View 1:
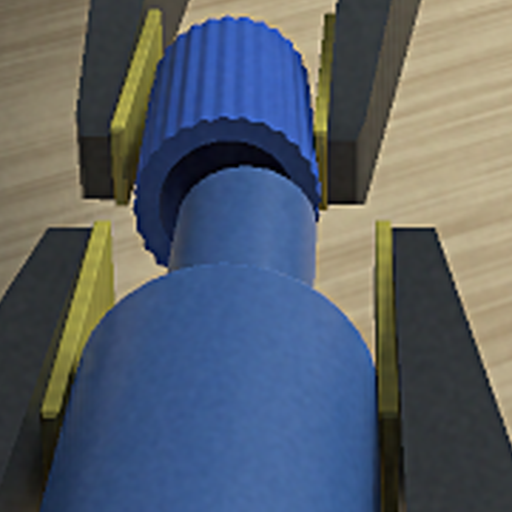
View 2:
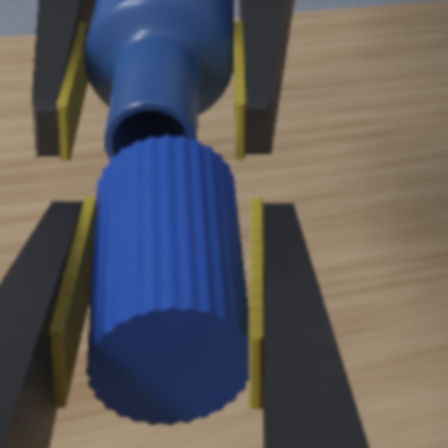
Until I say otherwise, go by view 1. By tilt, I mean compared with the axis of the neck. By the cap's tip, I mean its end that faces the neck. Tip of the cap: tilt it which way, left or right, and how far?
3° to the left
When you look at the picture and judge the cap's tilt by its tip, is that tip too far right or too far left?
The tip is too far right.
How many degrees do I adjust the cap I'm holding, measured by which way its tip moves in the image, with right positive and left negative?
-3°
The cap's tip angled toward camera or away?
toward
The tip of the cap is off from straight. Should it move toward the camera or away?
away
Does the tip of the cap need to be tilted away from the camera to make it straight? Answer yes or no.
yes
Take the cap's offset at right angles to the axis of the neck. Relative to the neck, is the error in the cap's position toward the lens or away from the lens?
Away from the lens
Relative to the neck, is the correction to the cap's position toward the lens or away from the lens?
Toward the lens
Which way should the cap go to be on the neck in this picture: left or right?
right
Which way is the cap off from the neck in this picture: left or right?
left
